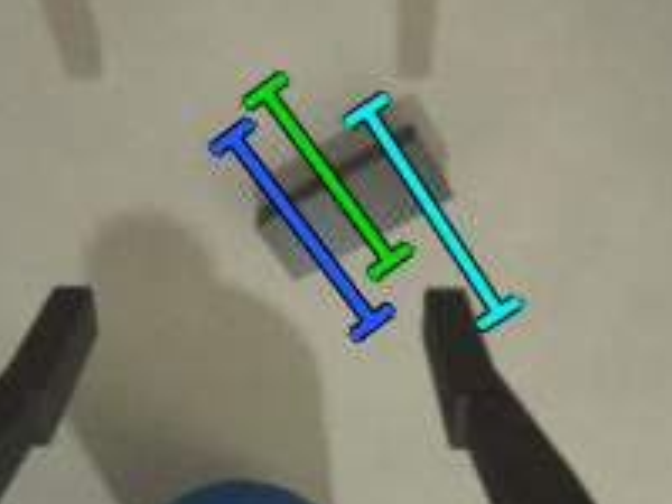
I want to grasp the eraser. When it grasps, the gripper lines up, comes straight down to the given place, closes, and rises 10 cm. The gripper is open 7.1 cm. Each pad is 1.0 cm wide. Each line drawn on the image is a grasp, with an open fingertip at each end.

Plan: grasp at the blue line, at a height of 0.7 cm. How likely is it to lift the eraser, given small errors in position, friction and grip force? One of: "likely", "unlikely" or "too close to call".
likely
